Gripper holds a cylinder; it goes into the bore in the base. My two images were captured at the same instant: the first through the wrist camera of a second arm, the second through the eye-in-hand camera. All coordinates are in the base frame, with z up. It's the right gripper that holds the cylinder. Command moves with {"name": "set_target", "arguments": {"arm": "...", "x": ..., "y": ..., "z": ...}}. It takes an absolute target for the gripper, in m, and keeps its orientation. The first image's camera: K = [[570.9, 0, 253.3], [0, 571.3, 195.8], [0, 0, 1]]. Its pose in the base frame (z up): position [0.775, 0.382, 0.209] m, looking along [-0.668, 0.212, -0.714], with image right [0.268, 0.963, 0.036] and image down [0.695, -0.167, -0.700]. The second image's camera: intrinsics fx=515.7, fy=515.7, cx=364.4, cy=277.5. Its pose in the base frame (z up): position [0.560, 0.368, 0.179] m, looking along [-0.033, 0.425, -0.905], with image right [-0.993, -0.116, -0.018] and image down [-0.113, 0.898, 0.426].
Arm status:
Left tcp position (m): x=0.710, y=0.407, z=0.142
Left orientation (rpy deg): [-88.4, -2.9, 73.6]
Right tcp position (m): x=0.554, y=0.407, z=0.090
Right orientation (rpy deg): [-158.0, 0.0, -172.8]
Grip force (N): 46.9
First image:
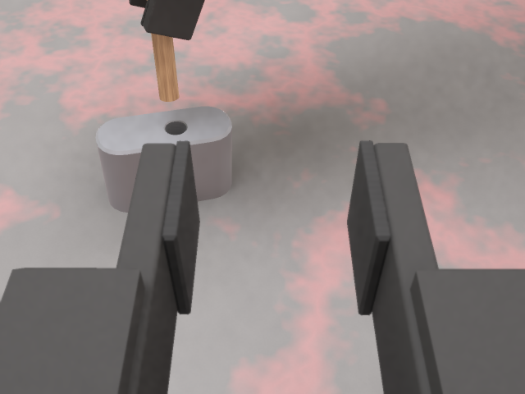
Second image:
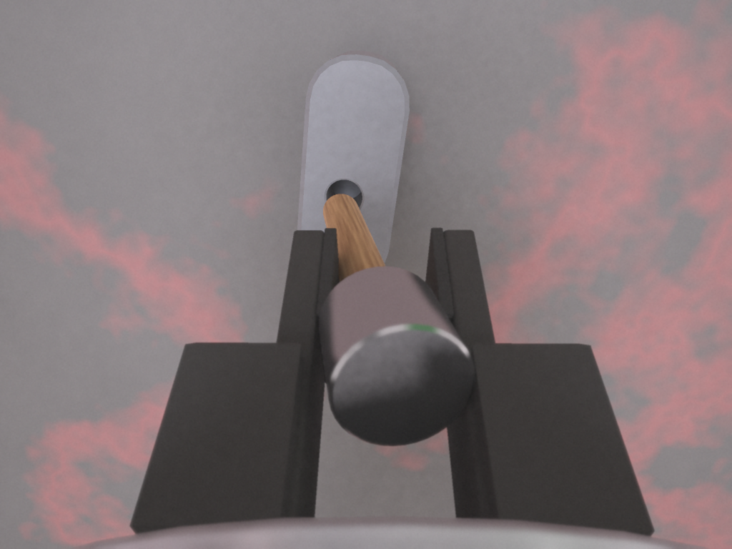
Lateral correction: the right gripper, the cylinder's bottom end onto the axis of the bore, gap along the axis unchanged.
{"name": "set_target", "arguments": {"arm": "right", "x": 0.554, "y": 0.409, "z": 0.090}}
